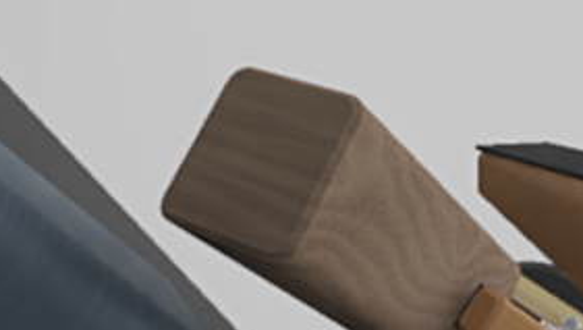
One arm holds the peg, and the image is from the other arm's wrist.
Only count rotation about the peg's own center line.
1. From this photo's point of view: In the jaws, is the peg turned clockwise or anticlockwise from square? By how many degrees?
Anticlockwise, 12°
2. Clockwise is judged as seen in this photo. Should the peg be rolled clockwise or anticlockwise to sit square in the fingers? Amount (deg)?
Clockwise, 12°
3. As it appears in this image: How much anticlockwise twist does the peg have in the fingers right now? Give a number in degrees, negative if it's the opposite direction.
12
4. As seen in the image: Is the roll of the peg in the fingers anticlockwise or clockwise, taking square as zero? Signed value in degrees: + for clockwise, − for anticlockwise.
-12
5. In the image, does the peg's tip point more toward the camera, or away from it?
Toward
